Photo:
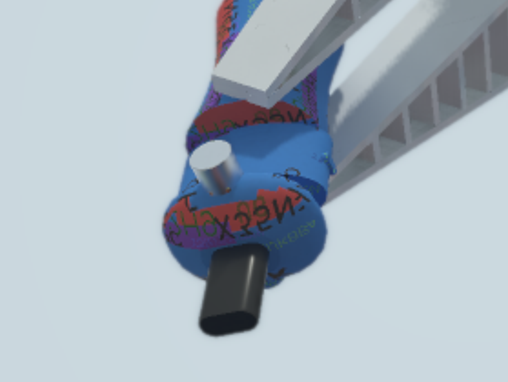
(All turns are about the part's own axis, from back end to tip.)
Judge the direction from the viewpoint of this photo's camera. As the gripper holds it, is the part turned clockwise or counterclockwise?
Counterclockwise

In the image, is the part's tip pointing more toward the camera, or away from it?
Toward
